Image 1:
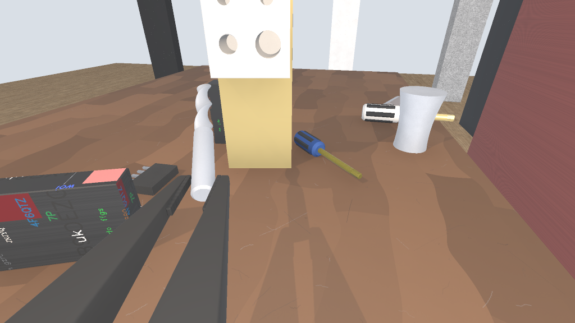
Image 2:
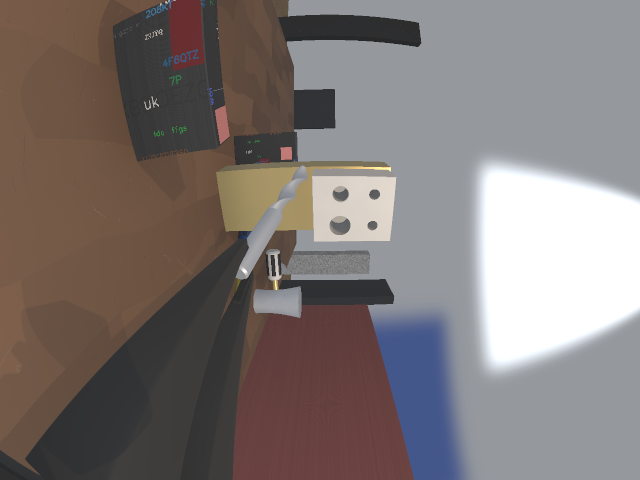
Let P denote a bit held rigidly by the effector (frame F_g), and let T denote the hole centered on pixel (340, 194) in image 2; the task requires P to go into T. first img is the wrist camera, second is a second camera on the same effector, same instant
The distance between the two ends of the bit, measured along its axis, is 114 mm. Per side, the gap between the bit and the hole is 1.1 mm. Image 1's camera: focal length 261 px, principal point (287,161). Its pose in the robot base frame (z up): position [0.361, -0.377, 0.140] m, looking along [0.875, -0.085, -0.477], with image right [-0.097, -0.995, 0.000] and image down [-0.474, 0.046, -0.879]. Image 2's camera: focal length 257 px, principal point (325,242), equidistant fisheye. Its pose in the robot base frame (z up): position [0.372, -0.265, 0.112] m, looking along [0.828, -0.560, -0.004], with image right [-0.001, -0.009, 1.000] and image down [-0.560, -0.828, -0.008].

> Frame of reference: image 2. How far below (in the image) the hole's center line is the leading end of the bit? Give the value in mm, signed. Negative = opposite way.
-21.3

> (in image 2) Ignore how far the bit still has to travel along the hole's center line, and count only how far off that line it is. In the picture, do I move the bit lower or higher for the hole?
Move it lower in the picture.

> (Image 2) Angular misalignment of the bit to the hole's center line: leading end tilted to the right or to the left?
Right

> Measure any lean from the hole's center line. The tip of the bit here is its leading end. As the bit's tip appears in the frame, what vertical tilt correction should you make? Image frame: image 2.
Tip tilted down

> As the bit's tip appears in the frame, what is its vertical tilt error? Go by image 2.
Tip tilted up
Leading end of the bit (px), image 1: (203,87)
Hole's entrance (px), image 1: (227,44)
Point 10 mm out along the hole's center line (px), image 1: (225,45)
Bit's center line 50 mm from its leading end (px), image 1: (203,121)
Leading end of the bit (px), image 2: (304,171)
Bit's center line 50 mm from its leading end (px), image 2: (281,203)
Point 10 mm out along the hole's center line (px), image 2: (341,197)
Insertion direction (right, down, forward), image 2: [0.00, -0.48, 0.88]
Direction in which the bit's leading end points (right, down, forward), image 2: [0.23, -0.65, 0.72]

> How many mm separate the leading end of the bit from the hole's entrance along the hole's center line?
Can't tell exactly from this far: roughly 0 to 9 mm. A closer look would help.
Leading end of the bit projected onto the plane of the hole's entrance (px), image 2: (304,170)
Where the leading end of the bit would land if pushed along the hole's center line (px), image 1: (205,86)
